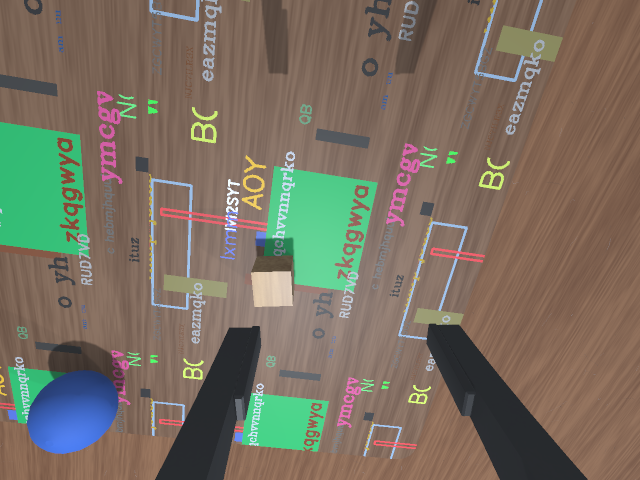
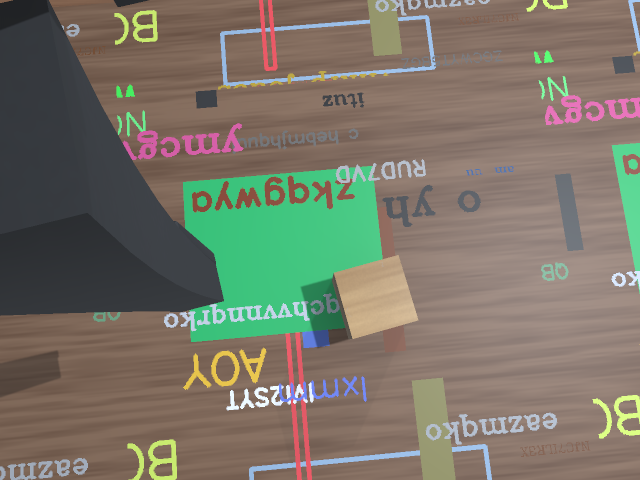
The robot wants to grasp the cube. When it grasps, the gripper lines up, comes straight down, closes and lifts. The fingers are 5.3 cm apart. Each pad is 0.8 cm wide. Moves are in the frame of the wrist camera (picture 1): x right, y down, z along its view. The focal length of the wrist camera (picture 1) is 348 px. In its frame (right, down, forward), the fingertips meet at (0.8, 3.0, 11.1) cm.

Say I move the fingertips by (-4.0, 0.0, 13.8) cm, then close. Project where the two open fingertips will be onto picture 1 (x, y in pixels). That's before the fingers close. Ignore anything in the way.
(236, 282) and (311, 281)

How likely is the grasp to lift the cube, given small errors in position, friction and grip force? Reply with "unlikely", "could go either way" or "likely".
likely
